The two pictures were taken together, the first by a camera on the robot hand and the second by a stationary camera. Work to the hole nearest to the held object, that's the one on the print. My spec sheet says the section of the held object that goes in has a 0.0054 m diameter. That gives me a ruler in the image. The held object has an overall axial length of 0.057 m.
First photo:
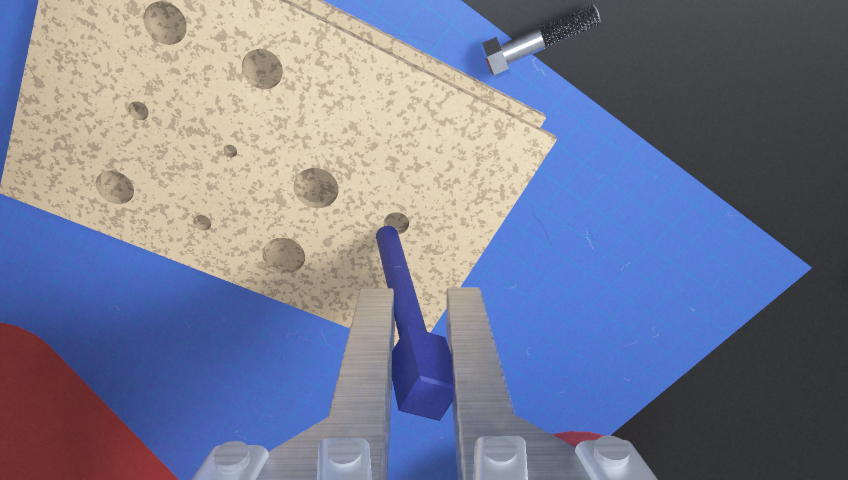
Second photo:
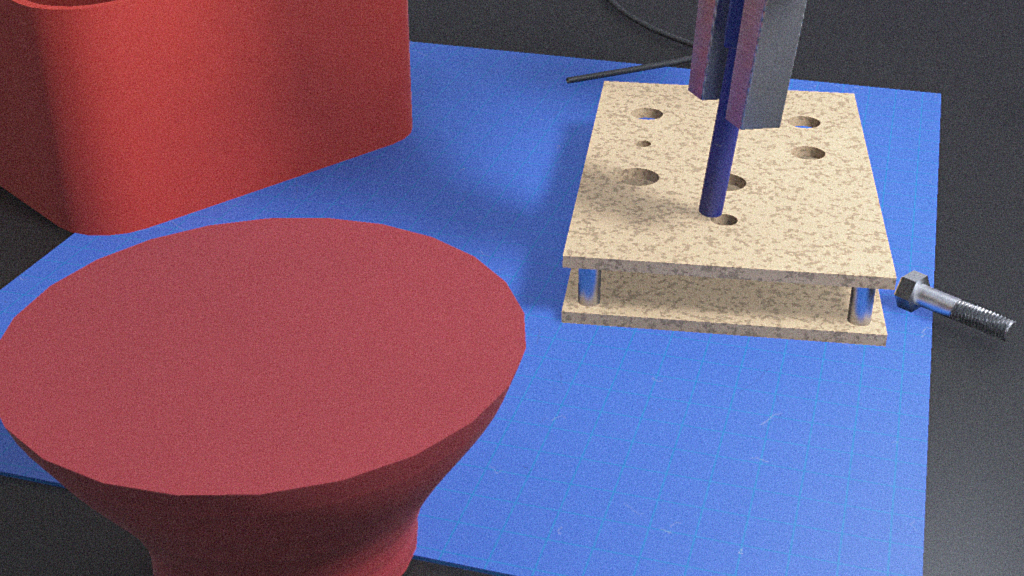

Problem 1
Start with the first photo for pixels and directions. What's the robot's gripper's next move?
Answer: Swing the held object's rear end 9° to the left, pivoting on its tip. Move the held object 2.0 mm to the right and 2.6 mm nearer to the camera. Then guide it straight in.
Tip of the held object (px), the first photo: (387, 235)
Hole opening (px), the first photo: (396, 223)
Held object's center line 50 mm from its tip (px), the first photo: (423, 374)
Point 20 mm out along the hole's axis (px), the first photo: (394, 269)
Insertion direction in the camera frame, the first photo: [-0.01, -0.51, 0.86]
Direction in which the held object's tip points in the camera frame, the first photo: [-0.18, -0.49, 0.85]
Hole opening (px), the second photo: (724, 219)
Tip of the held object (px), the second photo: (710, 210)
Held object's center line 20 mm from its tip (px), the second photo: (725, 134)
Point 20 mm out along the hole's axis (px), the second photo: (731, 137)
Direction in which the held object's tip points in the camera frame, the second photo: [-0.07, 0.79, 0.61]
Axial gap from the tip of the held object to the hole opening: 1.6 mm
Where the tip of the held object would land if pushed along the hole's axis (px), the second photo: (709, 217)
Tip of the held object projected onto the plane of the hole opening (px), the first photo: (387, 232)

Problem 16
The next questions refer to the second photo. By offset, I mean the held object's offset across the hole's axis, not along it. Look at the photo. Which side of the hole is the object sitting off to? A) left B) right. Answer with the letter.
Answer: A

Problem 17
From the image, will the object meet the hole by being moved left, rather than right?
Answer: No
